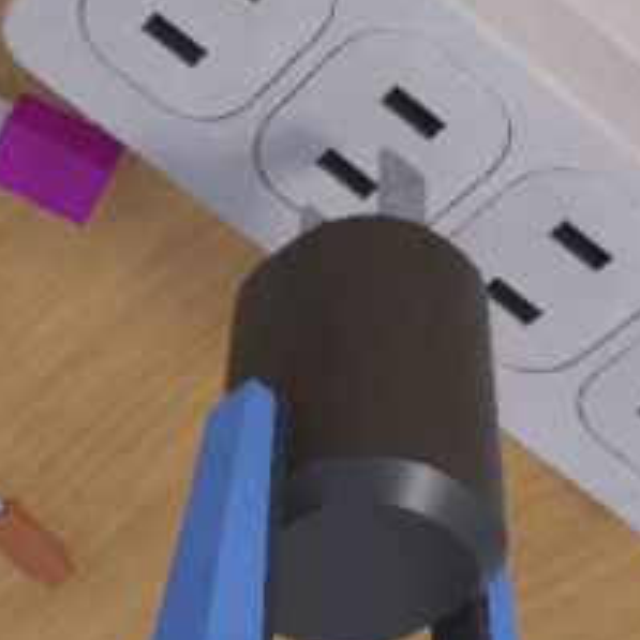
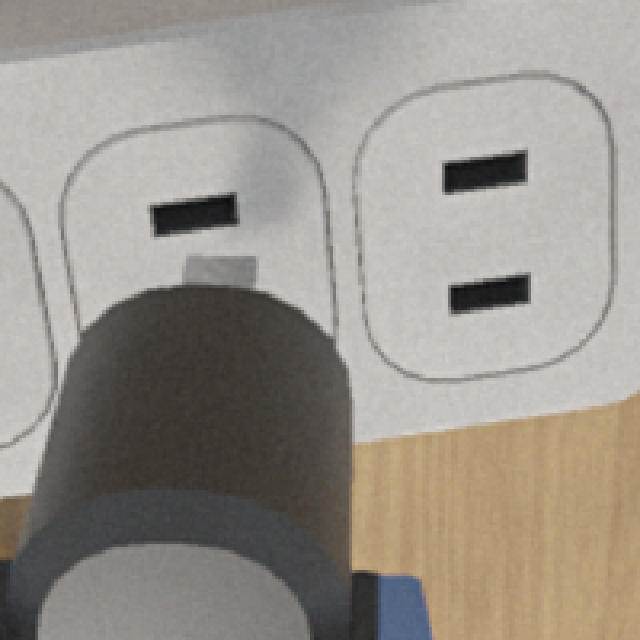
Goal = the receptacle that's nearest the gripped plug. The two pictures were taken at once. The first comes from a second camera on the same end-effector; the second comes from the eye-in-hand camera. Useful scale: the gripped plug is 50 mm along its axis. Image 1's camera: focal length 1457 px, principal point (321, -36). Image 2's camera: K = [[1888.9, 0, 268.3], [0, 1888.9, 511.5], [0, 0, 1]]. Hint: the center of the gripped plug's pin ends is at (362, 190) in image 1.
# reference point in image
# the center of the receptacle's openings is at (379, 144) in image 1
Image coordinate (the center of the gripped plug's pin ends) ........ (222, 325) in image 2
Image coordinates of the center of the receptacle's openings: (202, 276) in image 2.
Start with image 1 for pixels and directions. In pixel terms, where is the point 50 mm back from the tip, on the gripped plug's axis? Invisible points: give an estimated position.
(355, 575)
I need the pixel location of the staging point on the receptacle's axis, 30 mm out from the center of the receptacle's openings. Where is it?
(341, 303)
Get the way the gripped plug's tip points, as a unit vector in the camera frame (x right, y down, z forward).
[0.04, -0.54, 0.84]
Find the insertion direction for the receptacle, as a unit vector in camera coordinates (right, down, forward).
[0.17, -0.45, 0.88]
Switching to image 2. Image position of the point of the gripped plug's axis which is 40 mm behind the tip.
(187, 585)
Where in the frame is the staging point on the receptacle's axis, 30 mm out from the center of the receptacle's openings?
(237, 434)
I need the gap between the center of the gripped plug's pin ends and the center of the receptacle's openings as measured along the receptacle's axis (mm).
10.6 mm
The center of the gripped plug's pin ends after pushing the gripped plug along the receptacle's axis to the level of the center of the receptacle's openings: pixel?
(211, 275)
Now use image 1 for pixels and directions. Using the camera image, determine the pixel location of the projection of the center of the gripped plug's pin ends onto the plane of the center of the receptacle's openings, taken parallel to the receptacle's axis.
(374, 140)
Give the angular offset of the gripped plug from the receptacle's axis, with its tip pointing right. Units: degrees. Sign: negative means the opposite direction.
-9
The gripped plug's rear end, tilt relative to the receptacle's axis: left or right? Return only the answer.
right
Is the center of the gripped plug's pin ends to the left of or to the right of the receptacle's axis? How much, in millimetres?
left, 0.7 mm
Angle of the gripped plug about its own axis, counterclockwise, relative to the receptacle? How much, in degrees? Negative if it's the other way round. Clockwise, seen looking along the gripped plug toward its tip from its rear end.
-6
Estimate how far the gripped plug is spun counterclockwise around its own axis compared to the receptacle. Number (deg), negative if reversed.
-6
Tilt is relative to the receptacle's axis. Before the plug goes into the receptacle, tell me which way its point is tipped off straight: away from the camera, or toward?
Toward
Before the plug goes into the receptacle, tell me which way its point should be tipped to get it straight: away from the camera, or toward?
Away
